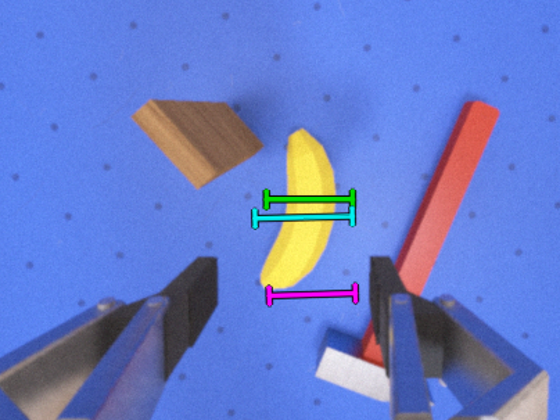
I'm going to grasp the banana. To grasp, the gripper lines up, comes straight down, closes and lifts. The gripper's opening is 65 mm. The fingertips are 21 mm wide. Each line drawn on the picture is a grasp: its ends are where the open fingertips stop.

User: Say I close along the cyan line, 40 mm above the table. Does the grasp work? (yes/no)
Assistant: no
